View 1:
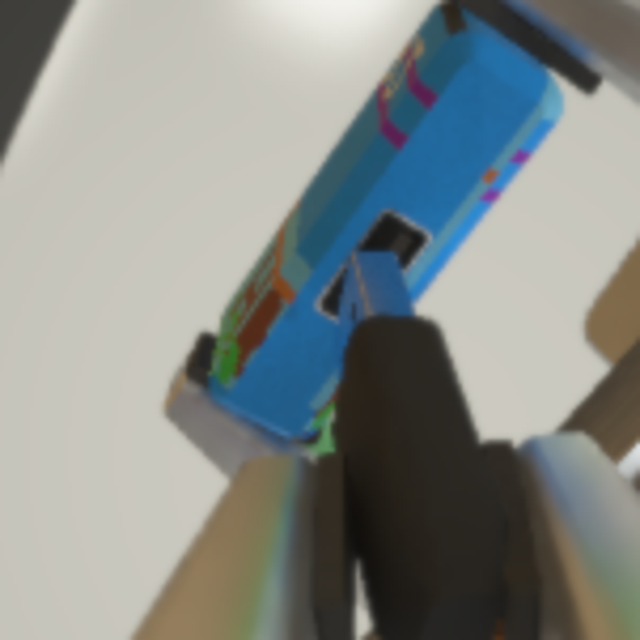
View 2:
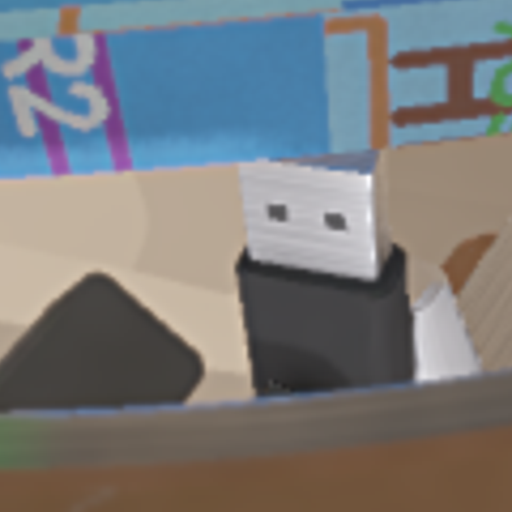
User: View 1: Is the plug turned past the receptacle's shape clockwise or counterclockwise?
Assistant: counterclockwise
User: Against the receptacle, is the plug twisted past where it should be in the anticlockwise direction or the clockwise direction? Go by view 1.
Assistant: anticlockwise
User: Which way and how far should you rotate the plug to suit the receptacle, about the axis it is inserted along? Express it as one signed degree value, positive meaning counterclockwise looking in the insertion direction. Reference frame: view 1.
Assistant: -23.9°
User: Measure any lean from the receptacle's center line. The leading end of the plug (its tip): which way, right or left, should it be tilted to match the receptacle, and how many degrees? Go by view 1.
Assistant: Right, 8.4°
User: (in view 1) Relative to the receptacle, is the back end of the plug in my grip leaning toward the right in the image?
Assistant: Yes
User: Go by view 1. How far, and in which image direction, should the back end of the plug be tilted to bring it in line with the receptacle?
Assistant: 8.4° to the left
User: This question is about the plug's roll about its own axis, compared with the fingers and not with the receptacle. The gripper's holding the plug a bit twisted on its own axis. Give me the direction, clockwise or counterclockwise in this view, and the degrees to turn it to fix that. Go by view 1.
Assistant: Counterclockwise, 15.0°
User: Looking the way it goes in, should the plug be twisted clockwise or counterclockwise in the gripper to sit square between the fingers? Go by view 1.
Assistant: It should be twisted counterclockwise in the gripper.
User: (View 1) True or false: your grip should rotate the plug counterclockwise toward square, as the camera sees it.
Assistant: True
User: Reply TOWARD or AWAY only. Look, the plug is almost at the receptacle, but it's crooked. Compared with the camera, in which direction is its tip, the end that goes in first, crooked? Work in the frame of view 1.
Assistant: TOWARD
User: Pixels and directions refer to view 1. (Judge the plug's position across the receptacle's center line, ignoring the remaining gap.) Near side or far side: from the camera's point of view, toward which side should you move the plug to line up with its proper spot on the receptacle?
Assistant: Near side
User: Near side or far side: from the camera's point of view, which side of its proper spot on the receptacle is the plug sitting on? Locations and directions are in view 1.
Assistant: Far side
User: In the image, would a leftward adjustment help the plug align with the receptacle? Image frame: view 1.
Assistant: No
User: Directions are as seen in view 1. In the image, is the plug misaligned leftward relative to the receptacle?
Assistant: Yes
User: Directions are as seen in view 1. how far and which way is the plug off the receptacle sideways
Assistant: 1 mm left
